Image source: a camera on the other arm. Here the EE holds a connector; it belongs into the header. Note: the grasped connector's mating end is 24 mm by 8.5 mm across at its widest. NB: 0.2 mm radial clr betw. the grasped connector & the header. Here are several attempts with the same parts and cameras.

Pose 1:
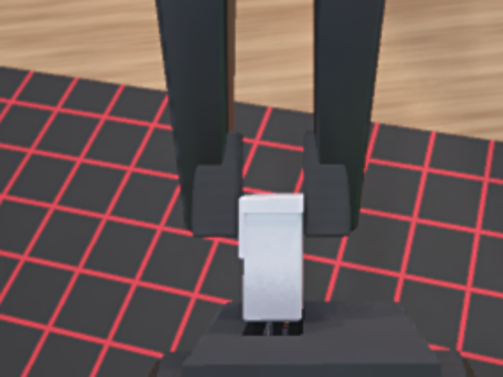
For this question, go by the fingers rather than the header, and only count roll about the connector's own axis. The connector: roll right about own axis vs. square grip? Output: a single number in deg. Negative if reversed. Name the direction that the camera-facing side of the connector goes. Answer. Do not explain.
0
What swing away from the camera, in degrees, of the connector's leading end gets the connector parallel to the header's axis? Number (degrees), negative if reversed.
0
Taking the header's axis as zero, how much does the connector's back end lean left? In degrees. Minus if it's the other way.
0
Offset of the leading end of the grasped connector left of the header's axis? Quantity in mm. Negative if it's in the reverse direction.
0.0
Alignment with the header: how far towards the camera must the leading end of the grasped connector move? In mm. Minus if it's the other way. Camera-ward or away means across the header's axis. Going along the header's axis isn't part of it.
0.0
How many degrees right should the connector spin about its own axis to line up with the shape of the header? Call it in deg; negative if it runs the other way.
0

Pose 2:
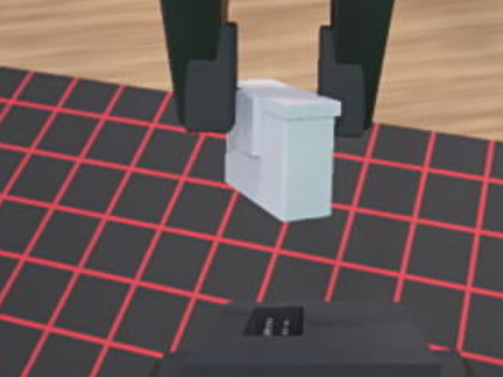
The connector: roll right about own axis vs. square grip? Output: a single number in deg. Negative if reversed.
28
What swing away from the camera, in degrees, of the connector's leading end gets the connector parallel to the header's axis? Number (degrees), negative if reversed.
-15
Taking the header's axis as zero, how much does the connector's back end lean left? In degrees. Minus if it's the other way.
-1
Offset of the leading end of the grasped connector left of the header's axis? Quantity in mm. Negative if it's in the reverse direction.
0.2
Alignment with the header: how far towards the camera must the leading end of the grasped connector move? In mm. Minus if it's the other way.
0.1
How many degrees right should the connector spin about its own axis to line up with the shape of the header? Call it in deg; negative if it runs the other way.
-28

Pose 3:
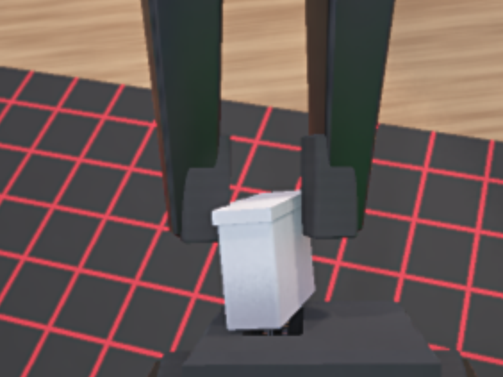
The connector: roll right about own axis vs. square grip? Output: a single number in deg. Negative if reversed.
-28
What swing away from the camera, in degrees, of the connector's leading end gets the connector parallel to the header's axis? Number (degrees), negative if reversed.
-3
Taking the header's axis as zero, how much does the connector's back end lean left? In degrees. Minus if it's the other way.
5
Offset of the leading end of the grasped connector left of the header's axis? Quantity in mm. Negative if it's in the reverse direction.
0.2
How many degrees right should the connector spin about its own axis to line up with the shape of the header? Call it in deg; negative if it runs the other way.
13

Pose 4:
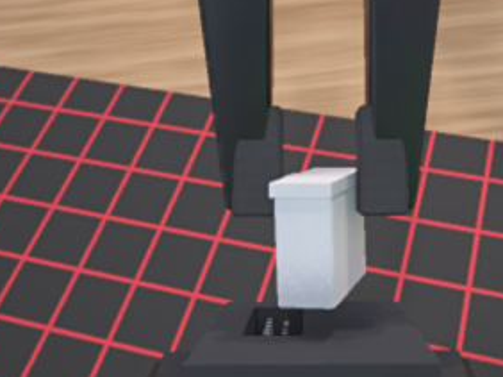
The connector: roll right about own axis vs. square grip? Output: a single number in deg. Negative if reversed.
-15
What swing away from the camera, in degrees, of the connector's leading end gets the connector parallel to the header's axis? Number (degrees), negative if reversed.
-5
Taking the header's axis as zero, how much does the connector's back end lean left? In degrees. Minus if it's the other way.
2
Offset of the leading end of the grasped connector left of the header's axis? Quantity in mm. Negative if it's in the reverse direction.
-7.9
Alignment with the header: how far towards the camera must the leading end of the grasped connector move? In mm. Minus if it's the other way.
-5.2
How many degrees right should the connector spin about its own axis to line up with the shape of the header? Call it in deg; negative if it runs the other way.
15

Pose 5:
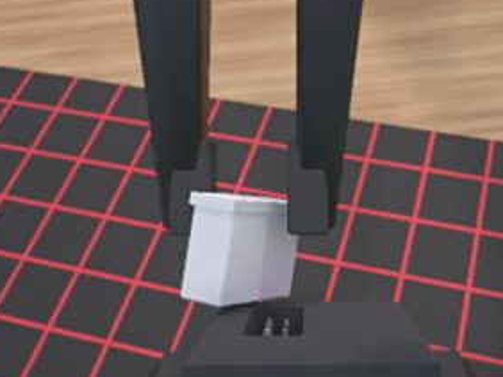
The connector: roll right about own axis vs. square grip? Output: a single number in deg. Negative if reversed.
-28
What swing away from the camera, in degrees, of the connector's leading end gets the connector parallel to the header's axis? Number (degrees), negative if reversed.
-1
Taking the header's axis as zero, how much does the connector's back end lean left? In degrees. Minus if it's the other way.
-9
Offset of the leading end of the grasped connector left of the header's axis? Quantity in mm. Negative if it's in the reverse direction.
6.4
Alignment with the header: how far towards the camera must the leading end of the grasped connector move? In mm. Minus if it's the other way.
15.5
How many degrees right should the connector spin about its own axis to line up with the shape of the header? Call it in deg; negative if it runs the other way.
28

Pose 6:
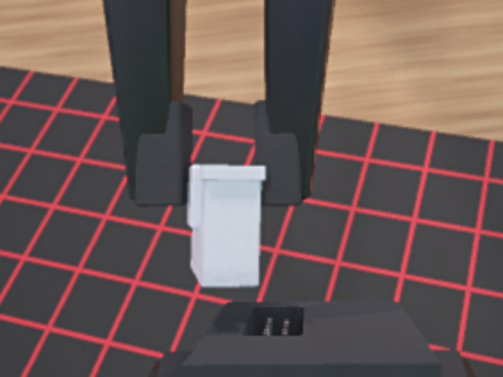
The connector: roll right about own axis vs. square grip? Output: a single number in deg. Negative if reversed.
15
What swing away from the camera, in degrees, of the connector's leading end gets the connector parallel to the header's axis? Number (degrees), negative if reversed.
0
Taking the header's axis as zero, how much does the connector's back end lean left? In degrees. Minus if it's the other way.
-1
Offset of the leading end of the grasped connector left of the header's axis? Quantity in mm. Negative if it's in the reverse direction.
8.8
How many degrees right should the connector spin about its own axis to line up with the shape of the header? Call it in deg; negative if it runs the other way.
-13

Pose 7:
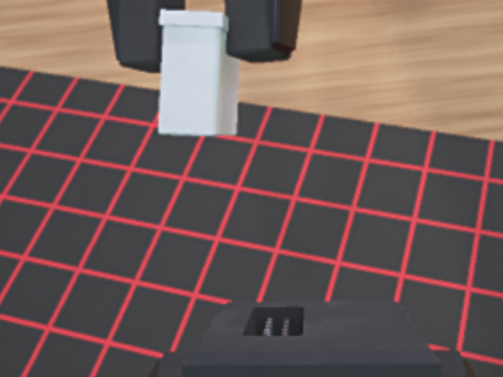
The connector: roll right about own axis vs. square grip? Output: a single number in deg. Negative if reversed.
20
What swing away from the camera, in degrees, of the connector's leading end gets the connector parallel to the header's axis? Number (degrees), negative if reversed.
-3
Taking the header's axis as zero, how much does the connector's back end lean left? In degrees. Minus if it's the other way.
-2
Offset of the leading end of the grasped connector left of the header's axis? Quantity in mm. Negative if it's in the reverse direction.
12.2
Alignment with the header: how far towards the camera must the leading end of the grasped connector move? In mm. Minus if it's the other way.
-3.0
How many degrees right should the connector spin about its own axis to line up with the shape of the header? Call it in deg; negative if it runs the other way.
2

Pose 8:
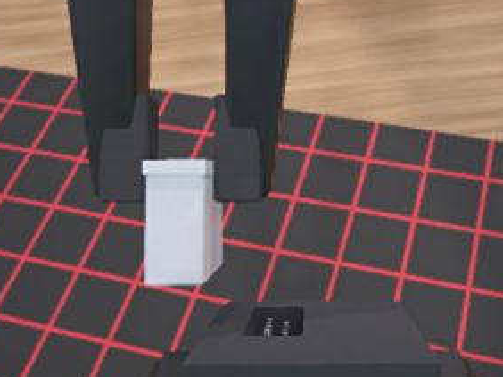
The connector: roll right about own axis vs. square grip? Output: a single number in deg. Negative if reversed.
0
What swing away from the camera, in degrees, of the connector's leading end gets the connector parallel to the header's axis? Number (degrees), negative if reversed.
0
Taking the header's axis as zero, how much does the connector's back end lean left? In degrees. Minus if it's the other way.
0
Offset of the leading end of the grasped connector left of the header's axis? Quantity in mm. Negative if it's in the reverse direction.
14.2
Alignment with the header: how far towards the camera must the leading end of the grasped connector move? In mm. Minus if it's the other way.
-1.7
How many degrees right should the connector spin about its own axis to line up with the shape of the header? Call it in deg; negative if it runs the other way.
0
